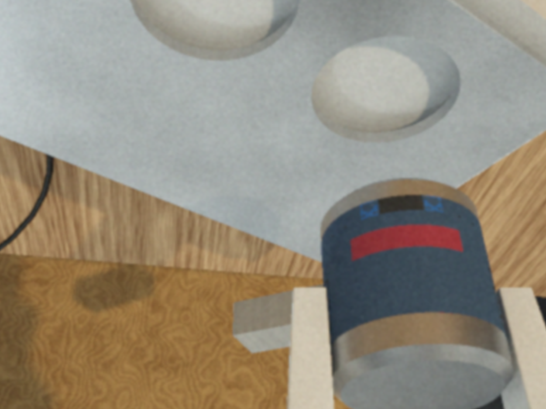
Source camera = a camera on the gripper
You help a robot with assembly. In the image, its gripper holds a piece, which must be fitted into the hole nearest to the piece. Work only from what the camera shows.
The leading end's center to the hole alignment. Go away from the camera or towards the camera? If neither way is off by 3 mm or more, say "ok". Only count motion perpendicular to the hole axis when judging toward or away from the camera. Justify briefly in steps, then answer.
Leading end at (396, 219), hole at (385, 94)
Gap along the axis ≈ 39.1 mm
Pushed straight in, it lands at (378, 92)
Its miss has a component of 2.7 px towards the camera
Scale that way ≈ 2.8 px/mm
Offset = 2.7 / 2.8 = 1.0 mm
=> ok
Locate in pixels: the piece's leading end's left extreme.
(329, 228)
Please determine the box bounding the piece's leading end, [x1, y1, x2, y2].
[329, 177, 466, 255]
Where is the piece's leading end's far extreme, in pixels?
(402, 254)
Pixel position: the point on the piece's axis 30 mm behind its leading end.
(415, 348)
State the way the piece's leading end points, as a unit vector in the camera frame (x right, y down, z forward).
[0.00, -0.80, 0.60]
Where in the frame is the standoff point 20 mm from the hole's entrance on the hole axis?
(394, 154)
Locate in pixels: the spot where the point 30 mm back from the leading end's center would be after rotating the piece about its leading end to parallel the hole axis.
(415, 348)
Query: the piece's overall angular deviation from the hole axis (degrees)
0°
